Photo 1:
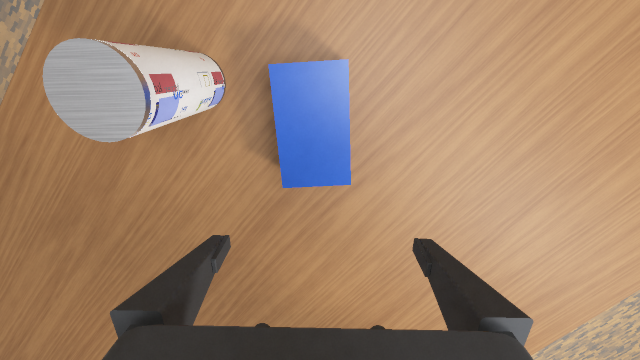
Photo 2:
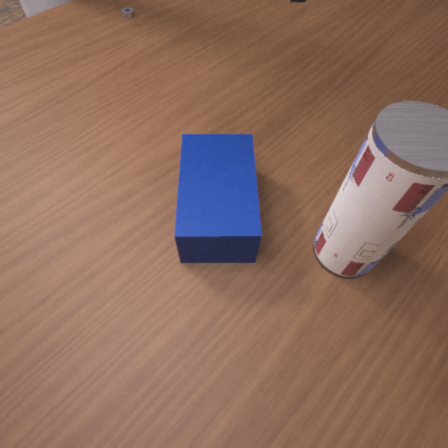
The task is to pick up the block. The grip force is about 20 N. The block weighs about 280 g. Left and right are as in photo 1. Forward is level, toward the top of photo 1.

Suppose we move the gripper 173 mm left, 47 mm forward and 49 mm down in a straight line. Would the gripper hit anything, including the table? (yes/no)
yes
